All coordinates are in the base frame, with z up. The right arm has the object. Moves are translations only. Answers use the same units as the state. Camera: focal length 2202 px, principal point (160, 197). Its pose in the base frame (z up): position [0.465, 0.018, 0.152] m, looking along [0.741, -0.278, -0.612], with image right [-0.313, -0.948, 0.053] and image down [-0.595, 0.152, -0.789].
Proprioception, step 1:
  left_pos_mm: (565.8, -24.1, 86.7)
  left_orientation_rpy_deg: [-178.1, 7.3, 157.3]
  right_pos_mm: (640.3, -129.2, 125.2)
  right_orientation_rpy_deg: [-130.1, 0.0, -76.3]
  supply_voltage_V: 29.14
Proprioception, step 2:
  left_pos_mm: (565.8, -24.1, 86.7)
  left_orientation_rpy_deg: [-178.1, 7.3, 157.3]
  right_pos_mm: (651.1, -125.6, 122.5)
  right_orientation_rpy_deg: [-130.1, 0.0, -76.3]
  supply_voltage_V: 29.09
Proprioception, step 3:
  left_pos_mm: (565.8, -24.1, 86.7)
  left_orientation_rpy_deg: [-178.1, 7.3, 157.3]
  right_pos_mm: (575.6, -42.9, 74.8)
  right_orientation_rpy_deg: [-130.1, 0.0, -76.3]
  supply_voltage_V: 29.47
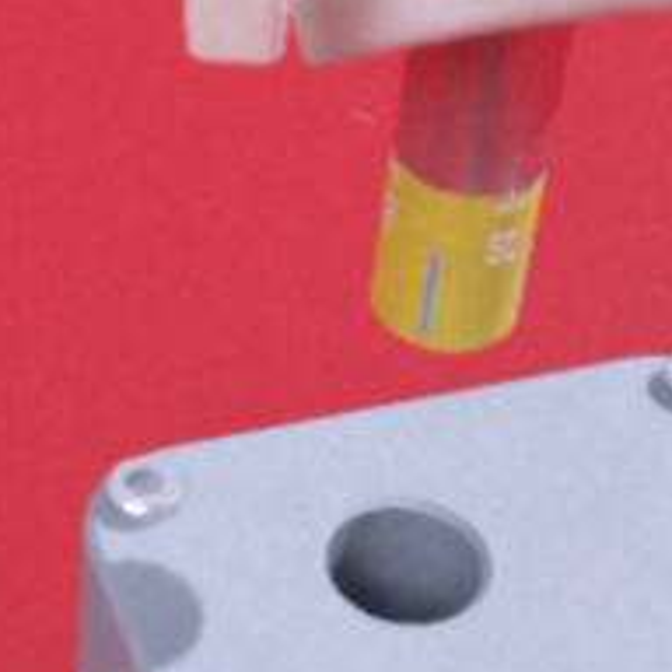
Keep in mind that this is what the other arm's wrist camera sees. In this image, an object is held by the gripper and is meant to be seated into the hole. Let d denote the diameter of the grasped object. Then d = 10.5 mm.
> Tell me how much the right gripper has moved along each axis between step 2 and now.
(-75.5, 82.7, -47.7)

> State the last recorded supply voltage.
29.47 V
